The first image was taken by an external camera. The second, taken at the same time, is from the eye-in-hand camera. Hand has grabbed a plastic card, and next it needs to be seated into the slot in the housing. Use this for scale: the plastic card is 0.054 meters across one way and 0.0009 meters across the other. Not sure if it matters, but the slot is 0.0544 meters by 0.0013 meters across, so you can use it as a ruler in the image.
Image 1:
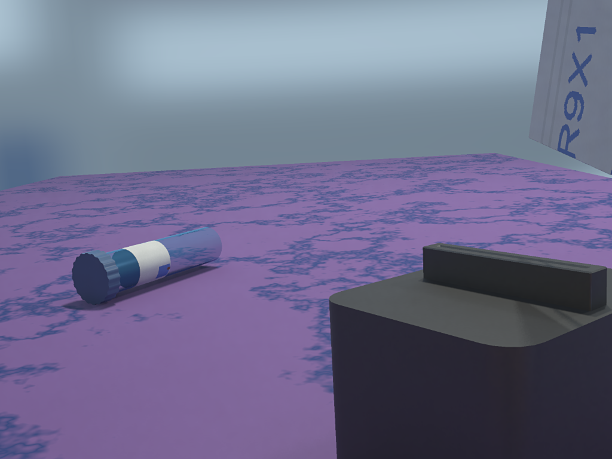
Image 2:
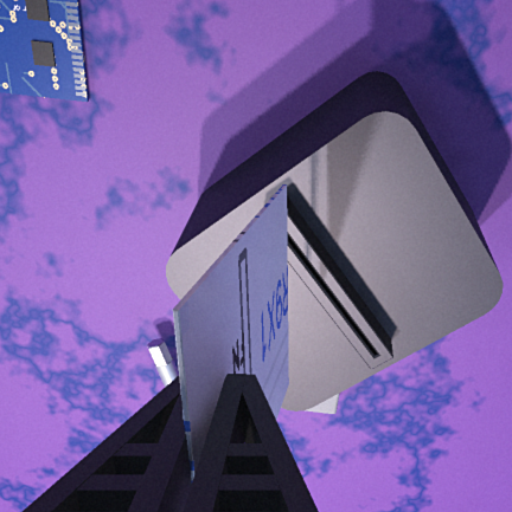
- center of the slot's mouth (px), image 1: (505, 255)
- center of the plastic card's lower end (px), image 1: (565, 154)
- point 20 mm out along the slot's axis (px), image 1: (505, 192)
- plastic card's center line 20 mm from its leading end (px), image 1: (576, 82)
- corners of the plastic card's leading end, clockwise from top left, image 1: (530, 138), (532, 138), (611, 174), (607, 173)
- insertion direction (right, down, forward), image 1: [0.05, 0.98, 0.16]
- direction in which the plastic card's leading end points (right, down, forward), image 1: [-0.04, 0.95, 0.29]
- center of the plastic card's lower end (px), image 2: (286, 291)
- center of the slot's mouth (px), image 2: (330, 295)
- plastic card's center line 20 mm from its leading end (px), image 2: (272, 319)
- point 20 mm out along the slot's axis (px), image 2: (329, 327)
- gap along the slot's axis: 32 mm
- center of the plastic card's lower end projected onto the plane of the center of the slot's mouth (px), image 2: (293, 241)
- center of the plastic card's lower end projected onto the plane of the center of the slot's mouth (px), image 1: (564, 264)
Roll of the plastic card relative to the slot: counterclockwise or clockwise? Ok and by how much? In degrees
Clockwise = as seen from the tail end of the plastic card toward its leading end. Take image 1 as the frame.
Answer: clockwise, 34.9°
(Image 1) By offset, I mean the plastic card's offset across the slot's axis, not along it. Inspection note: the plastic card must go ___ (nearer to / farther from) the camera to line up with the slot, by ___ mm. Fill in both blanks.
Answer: Farther from, 12 mm
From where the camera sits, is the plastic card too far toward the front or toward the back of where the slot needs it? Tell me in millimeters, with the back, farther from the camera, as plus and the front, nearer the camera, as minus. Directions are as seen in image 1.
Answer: -12 mm
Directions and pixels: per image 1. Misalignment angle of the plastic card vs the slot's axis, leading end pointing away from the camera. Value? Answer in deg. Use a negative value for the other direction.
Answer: 5.5
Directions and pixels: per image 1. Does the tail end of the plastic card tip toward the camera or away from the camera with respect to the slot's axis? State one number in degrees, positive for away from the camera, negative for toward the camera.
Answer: -5.5
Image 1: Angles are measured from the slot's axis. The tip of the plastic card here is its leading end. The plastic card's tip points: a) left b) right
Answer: a
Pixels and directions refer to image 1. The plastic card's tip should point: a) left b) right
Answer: b
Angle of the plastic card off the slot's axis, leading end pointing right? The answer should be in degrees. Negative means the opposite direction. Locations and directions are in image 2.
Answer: 5.8
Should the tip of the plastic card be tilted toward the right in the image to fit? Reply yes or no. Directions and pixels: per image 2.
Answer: no
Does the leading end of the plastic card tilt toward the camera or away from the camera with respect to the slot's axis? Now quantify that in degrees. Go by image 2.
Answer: away, 7.6°
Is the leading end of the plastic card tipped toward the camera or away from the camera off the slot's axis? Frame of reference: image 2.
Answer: away
